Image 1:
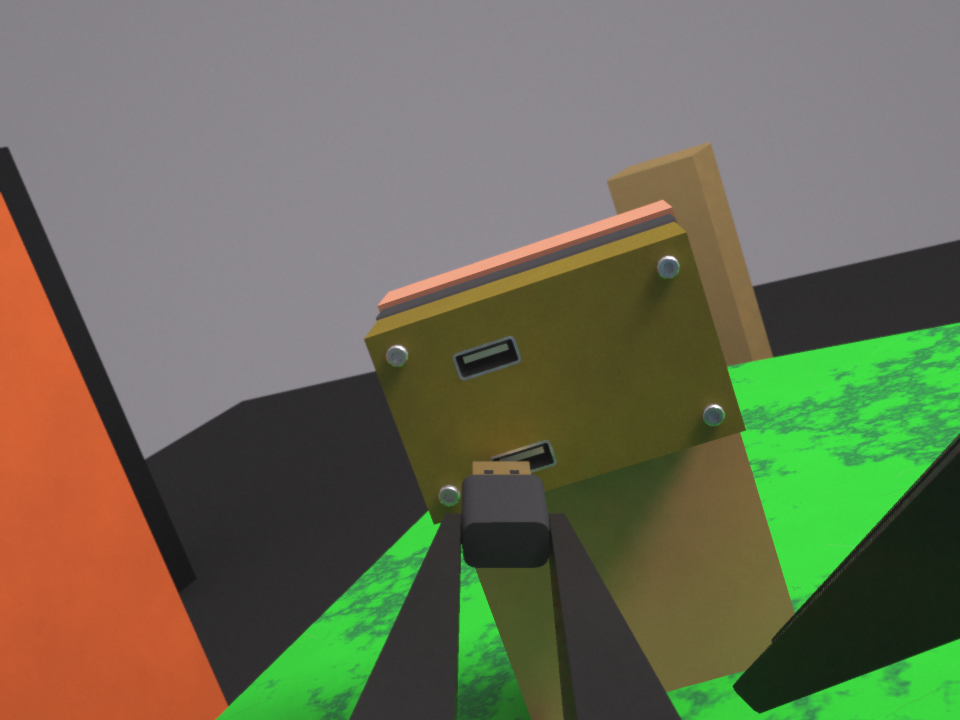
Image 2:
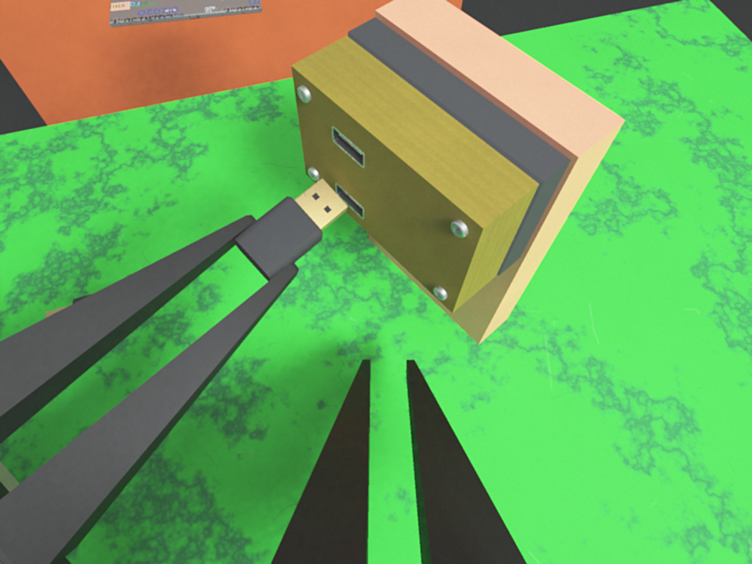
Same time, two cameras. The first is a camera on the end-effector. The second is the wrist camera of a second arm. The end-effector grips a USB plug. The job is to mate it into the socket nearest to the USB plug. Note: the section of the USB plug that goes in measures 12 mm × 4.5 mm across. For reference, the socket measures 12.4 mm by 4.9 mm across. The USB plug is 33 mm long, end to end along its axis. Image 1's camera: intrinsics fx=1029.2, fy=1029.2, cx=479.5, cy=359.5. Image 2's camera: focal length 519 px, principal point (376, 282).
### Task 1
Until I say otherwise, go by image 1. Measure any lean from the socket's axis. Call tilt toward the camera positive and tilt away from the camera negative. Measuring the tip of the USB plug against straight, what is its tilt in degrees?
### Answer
+4°
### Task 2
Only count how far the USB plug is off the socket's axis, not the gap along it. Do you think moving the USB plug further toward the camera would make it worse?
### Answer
No
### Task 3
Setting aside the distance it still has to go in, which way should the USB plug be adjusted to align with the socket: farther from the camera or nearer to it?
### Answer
Nearer
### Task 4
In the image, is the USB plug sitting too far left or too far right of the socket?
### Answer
Left
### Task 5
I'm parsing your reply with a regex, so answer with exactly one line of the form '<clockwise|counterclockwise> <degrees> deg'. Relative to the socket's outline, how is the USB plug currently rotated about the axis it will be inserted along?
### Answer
clockwise 19 deg
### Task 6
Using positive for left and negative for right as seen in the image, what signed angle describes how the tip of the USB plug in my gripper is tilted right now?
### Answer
4°
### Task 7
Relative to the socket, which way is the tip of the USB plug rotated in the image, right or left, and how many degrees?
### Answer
Left, 4 degrees
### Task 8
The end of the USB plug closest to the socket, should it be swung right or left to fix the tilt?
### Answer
It should be swung right.
